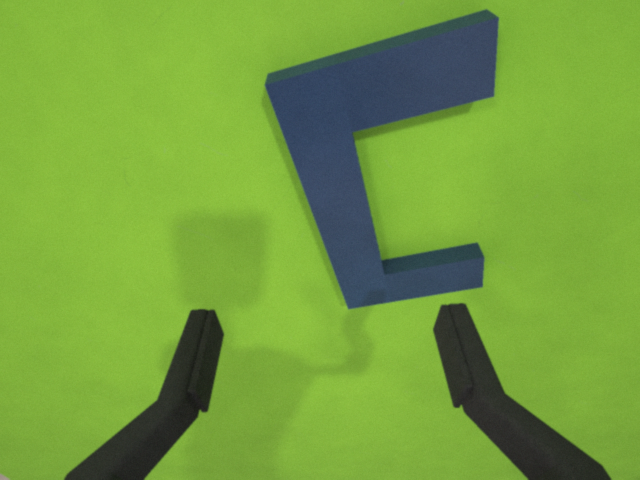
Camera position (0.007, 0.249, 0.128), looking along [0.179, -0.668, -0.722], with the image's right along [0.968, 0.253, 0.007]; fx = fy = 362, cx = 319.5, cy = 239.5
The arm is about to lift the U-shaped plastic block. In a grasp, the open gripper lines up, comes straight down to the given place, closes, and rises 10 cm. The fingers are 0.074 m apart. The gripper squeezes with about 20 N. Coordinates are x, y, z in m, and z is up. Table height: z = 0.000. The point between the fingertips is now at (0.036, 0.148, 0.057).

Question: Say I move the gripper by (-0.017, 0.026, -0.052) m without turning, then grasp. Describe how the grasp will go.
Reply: It's held firmly, and lifts cleanly.

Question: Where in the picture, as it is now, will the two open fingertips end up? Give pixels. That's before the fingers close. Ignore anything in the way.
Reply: (204, 164) and (394, 159)
